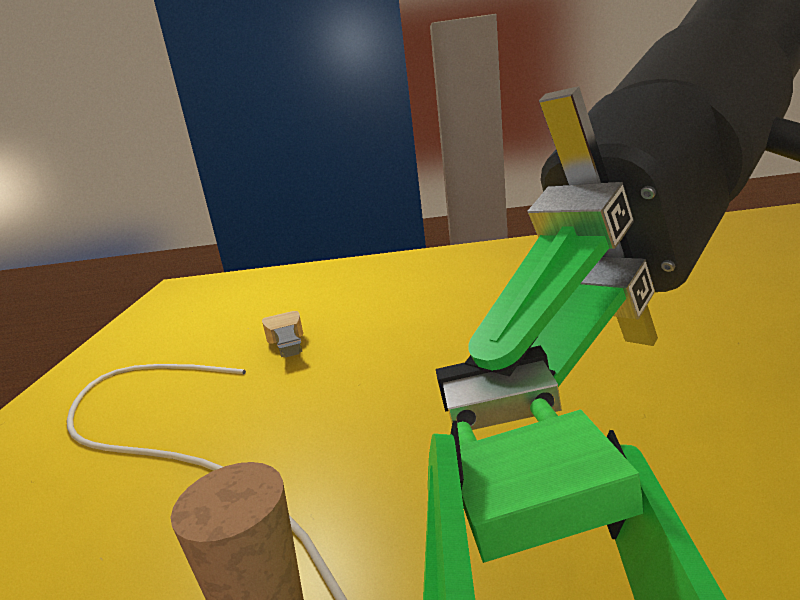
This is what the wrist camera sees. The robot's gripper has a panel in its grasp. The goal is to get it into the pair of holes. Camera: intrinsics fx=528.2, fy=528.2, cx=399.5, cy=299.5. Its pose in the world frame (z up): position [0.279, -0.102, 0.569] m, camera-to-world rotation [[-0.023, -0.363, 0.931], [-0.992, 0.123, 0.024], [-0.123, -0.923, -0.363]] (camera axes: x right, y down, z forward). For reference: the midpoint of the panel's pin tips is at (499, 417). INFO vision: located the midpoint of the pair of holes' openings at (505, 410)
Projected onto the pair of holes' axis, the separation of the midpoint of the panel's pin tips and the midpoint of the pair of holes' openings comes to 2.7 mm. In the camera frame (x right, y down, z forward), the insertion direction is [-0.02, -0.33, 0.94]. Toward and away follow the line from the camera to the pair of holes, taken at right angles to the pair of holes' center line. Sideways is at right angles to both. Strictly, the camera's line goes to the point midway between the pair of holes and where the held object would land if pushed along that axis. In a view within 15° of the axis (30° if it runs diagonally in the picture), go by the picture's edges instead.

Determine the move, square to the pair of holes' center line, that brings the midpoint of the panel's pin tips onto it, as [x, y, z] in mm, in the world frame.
[0.0, -2.2, 0.5]
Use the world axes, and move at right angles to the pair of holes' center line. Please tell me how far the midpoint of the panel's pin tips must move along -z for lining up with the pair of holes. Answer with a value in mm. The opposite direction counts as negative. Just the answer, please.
-0.5
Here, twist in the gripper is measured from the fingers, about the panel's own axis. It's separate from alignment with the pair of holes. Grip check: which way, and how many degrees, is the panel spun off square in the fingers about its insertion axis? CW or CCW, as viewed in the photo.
CCW 19°
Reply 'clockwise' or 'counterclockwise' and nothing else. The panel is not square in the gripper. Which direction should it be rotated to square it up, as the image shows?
clockwise
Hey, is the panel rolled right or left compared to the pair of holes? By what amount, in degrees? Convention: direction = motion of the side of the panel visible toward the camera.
1 deg left
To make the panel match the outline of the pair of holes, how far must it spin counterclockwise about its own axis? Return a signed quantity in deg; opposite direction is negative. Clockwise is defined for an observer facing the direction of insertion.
-1
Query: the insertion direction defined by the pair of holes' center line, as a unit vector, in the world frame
[1.00, 0.00, -0.03]
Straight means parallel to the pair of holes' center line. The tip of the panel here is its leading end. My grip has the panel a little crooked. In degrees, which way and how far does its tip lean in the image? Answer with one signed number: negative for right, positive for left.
6°
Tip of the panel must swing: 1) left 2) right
2
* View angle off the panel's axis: 34 deg
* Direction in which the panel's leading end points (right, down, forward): [-0.12, -0.30, 0.95]
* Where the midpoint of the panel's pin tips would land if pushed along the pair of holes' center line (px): (498, 412)
